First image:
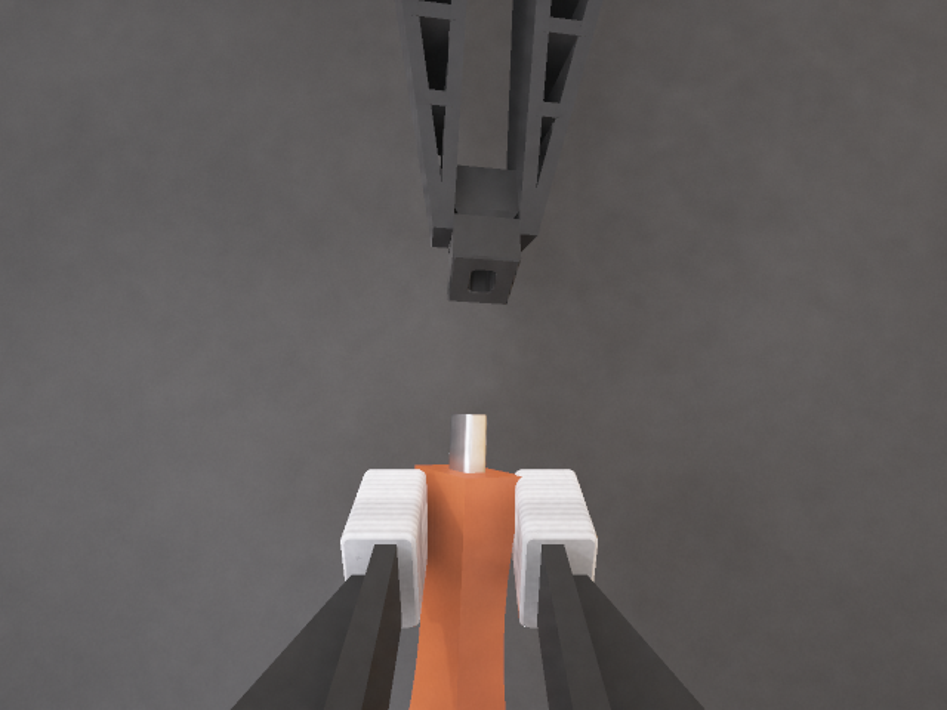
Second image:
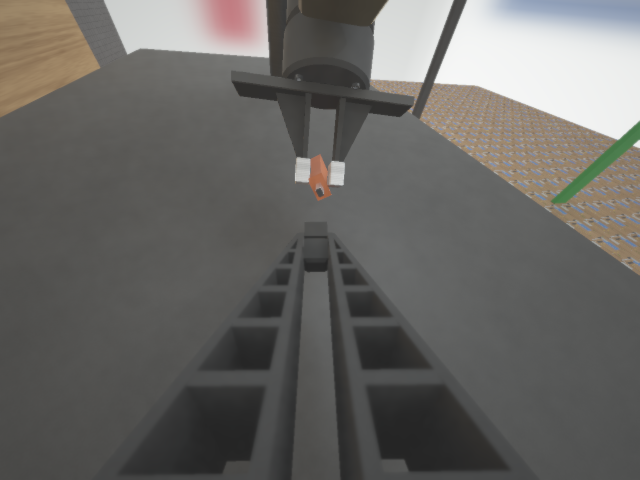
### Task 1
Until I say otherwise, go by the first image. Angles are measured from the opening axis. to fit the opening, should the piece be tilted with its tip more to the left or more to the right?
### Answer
left
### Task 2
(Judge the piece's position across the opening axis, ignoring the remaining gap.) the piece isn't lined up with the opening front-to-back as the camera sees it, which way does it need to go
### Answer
back, away from the camera
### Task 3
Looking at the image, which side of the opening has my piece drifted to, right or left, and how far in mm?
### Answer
Left, 2.3 mm
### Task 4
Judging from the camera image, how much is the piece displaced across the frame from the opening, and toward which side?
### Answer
2.3 mm toward the left
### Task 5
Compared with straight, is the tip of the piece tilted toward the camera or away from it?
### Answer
The tip is tilted 20.9° toward the camera.
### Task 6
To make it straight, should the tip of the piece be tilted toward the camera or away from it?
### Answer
The tip should be tilted 20.9° away from the camera.
